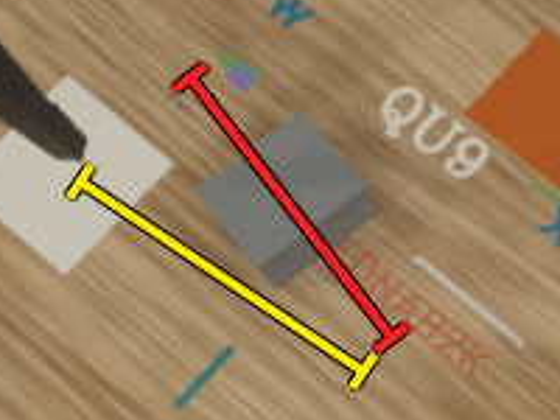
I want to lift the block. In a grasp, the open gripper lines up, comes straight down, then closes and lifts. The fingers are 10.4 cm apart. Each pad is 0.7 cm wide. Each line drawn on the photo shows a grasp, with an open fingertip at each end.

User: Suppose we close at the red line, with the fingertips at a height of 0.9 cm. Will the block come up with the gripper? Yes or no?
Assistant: Yes
